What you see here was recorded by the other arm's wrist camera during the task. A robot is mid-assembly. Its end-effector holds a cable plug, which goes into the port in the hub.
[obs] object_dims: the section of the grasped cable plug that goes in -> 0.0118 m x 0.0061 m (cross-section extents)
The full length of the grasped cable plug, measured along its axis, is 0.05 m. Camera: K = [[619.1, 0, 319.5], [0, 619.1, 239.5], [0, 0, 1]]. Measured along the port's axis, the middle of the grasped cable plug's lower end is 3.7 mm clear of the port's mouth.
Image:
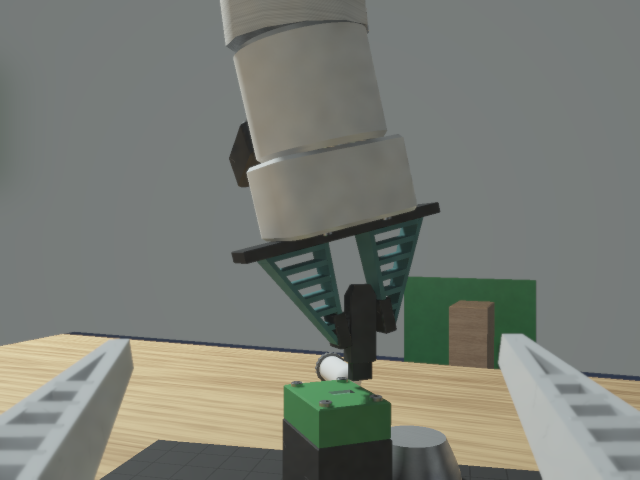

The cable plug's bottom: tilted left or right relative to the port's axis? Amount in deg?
0°
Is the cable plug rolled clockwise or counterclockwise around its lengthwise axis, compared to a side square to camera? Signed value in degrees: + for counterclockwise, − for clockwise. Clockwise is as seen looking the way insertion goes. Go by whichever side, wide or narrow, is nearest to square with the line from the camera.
29
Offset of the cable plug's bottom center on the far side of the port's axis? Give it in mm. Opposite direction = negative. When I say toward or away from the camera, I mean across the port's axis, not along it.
13
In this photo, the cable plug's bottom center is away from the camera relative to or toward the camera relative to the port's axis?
Away
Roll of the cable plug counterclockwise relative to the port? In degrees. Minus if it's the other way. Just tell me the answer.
3
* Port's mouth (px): [341, 392]
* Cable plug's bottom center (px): [360, 379]
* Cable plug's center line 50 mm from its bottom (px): [360, 284]
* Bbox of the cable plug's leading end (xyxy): [347, 376, 372, 381]
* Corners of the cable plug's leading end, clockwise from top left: [347, 379], [367, 376], [372, 379], [352, 381]
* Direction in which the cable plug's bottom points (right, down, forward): [0.00, 1.00, 0.01]
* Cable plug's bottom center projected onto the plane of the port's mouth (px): [360, 386]
